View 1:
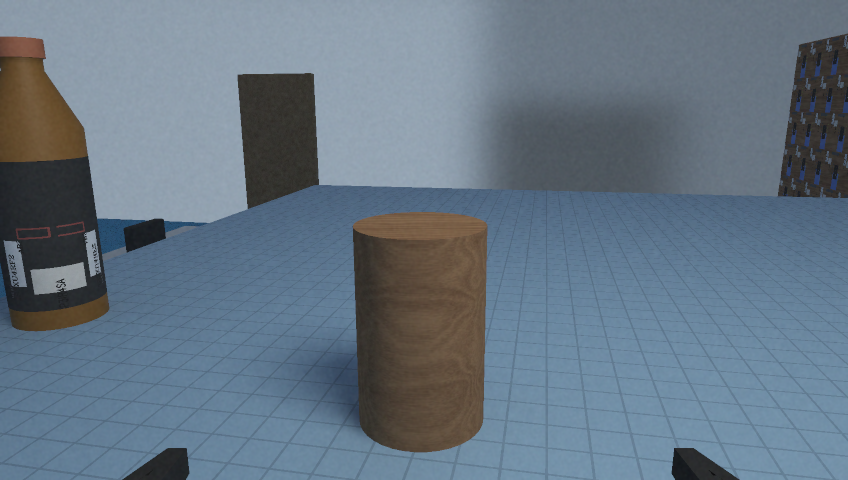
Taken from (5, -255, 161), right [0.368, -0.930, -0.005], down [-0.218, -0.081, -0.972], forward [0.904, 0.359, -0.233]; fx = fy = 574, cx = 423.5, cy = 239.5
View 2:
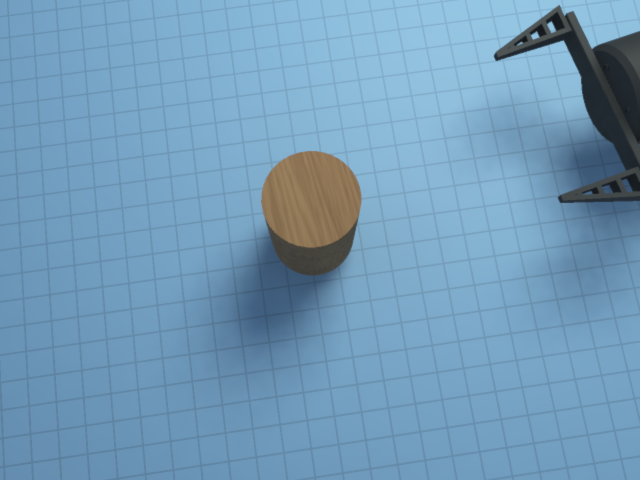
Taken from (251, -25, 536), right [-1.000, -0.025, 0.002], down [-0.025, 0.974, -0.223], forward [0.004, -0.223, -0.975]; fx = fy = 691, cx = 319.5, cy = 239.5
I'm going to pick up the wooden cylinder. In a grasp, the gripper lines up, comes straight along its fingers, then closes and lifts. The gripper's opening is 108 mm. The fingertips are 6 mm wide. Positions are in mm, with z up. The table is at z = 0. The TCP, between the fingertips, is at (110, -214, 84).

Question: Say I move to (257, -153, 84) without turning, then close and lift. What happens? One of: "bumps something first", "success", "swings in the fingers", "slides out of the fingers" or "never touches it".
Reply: success
